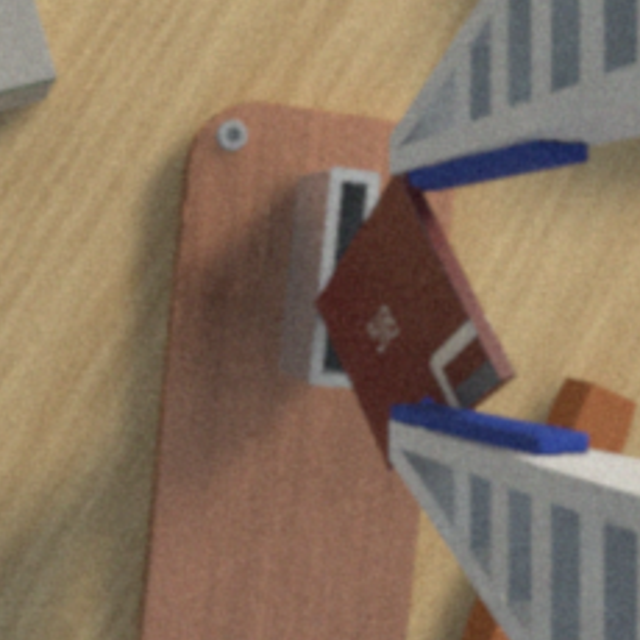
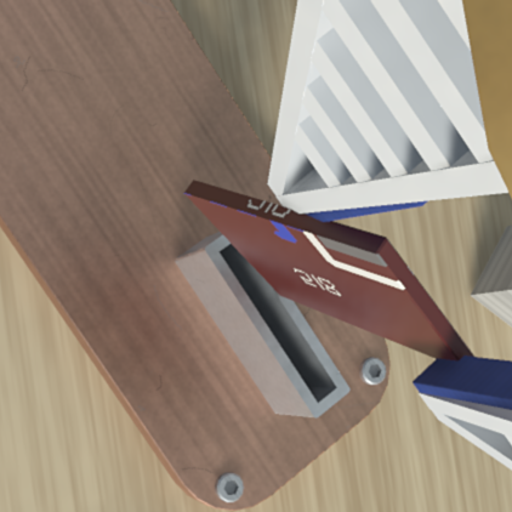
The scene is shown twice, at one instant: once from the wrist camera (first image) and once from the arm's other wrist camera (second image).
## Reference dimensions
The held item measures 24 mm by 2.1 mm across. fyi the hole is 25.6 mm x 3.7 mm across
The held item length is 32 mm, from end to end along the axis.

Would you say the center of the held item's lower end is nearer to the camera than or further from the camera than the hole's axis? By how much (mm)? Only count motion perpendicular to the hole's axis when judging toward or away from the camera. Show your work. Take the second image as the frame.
The second image: leading end at (238, 240), hole at (278, 320)
The first image: leading end at (357, 382), hole at (345, 278)
Let g be the gap along the axis, d the offset away from the second image's camera, and s the offset downward in the second image
s ≈ -11.9 mm
In the second image it looks -3.9 mm out along the axis: 0.41 g + 0.91 d + 0.1 s = -3.9
In the first image it looks 2.9 mm out along the axis: 0.36 g - 0.87 d + 0.33 s = 2.9
Solving: g = 5.6 mm, d = -5.5 mm
Final answer: nearer, 5.5 mm

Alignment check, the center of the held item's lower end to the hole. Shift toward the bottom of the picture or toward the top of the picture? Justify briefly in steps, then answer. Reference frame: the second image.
Leading end at (238, 240), hole at (278, 320)
Gap along the axis ≈ 5.7 mm
Pushed straight in, it lands at (223, 246)
Its miss has a component of 85.4 px toward the top of the picture
Scale that way ≈ 7.19 px/mm
Offset = 85.4 / 7.19 = 11.9 mm
Final answer: down

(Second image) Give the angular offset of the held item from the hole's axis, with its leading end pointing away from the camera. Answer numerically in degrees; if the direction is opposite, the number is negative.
-16

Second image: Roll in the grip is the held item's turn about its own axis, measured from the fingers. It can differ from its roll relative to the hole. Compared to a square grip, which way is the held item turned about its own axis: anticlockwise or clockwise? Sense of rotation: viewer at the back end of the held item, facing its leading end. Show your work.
Across its leading end, its midline runs from (233, 247) to (242, 234)
Square in the fingers, that would run from (232, 245) to (243, 236)
So it's rolled about 16° anticlockwise
Final answer: anticlockwise

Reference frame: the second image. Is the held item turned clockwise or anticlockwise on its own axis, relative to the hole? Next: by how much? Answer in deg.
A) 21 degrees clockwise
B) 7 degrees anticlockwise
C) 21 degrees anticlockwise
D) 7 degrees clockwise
C

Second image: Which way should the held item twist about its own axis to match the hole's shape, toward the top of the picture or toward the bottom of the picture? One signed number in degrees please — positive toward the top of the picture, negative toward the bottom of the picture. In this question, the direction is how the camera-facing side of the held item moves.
+21

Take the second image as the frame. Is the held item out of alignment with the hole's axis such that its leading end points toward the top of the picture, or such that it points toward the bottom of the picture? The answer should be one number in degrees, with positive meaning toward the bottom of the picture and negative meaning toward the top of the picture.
-24

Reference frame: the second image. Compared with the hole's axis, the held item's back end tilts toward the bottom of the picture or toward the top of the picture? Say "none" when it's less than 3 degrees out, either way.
down
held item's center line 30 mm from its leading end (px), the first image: (446, 278)
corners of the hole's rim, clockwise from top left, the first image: (341, 180), (368, 183), (348, 375), (321, 373)
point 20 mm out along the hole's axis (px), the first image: (409, 285)
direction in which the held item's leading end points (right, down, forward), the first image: [-0.18, 0.43, 0.89]
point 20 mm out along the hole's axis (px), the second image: (346, 311)
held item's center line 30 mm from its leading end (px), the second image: (415, 304)
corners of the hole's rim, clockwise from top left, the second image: (218, 251), (239, 237), (337, 387), (317, 403)
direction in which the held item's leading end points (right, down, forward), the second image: [-0.60, -0.27, 0.75]
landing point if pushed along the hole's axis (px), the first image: (340, 376)

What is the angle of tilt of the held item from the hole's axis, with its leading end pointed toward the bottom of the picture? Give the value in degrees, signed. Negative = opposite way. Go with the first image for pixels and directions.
+27

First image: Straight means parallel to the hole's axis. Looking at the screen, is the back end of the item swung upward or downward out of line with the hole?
upward

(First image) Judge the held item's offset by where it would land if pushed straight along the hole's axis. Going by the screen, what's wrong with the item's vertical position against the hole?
It's low

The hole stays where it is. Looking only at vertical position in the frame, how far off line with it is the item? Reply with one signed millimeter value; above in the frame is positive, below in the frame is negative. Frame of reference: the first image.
-12.8 mm
